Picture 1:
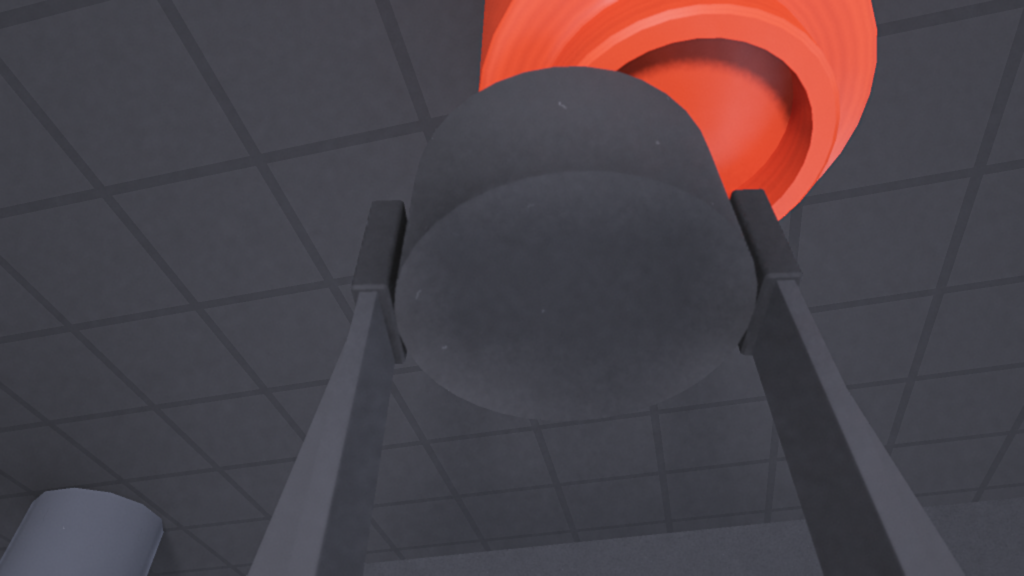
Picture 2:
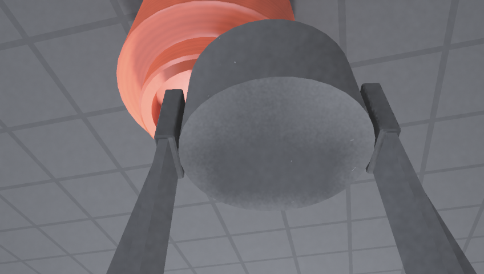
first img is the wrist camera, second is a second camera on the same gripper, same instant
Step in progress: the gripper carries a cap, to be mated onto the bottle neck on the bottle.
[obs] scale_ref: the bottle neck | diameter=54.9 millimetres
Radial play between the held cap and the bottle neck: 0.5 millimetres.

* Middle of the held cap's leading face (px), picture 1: (562, 205)
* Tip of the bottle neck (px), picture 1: (685, 156)
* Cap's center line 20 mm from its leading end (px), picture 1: (569, 275)
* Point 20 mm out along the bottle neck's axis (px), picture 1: (708, 224)
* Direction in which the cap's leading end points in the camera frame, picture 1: [0.00, -0.70, 0.71]
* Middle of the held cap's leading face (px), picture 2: (269, 94)
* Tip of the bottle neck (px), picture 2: (210, 117)
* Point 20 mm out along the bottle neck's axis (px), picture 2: (207, 155)
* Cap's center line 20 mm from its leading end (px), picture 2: (273, 132)
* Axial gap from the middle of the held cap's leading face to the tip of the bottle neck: 0.2 mm
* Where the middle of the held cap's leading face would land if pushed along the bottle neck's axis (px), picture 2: (269, 94)
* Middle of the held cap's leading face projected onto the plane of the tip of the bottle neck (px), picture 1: (562, 205)

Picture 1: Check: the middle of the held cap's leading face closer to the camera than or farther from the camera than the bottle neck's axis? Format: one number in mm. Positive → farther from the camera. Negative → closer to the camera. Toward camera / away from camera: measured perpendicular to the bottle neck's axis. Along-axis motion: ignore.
4.7

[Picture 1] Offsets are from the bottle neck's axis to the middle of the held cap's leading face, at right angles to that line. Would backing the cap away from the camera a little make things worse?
Yes

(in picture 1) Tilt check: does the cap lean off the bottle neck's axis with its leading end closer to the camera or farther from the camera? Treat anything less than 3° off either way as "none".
none

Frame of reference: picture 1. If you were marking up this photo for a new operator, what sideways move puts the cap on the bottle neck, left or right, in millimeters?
Right, 24.4 mm

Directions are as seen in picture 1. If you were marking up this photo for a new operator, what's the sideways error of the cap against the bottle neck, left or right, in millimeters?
Left, 24.4 mm
